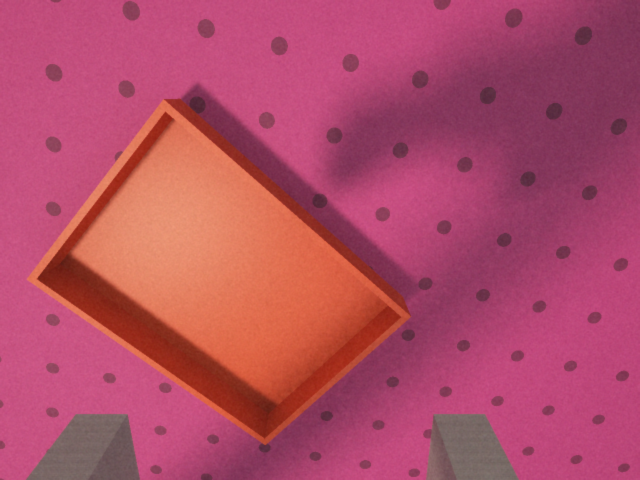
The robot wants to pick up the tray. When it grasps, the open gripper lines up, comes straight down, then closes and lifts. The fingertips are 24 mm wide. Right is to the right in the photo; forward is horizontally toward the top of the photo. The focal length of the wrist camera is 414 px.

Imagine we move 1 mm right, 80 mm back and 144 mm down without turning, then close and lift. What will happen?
It's held firmly, and lifts cleanly.

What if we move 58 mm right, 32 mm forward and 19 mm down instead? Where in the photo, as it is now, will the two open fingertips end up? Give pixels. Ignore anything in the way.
[348, 309] and [623, 309]

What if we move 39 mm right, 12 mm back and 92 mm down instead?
[298, 316] and [460, 316]

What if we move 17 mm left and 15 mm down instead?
[100, 407] and [360, 407]
